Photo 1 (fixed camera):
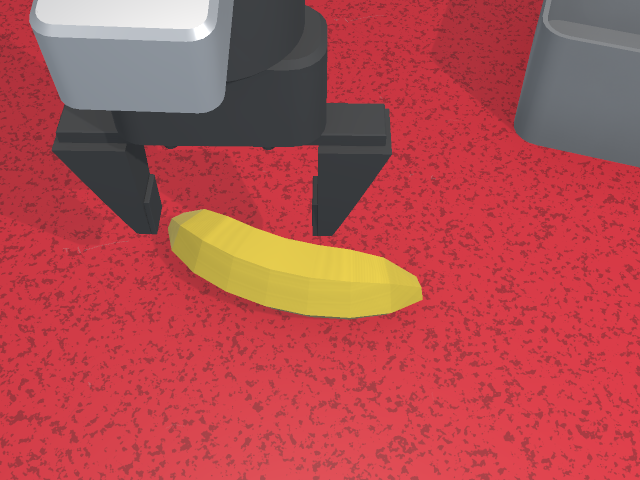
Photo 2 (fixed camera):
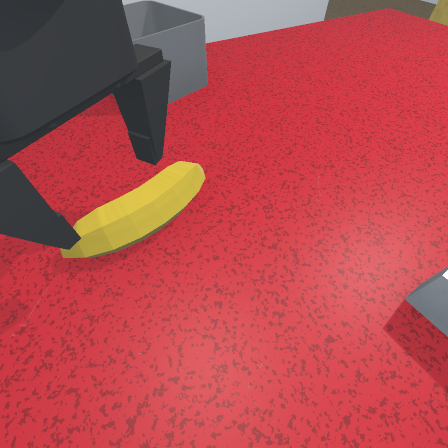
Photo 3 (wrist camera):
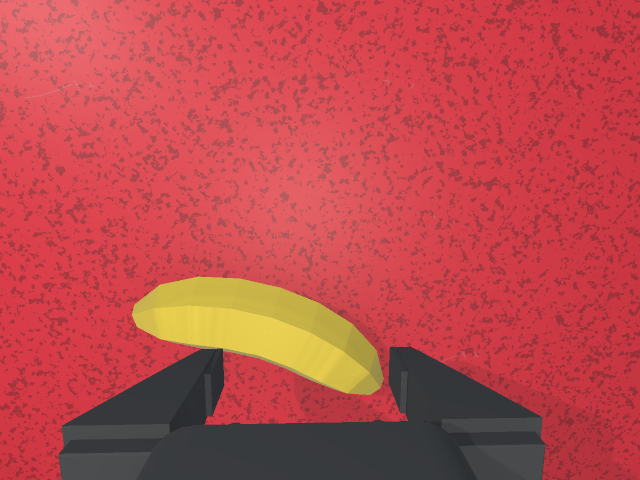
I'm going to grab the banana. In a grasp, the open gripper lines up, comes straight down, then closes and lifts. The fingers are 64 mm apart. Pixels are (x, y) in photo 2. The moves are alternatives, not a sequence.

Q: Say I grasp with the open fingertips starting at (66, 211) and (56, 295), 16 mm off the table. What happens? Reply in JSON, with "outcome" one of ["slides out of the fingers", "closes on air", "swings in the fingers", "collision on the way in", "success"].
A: {"outcome": "slides out of the fingers"}

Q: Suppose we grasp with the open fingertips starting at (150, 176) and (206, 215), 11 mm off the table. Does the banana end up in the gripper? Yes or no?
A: Yes
